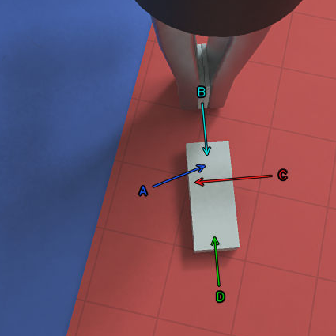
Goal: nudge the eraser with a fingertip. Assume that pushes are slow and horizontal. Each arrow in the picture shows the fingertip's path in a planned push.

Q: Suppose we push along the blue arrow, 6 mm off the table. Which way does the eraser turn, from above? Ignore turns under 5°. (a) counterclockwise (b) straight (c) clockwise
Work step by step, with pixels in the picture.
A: The push goes from (153, 186) to (204, 166).
In the picture, it goes mostly right.
The center of mass is at (211, 196).
The push's line passes above the center of mass.
Pushing right, above the center of mass, turns it clockwise.
Answer: c
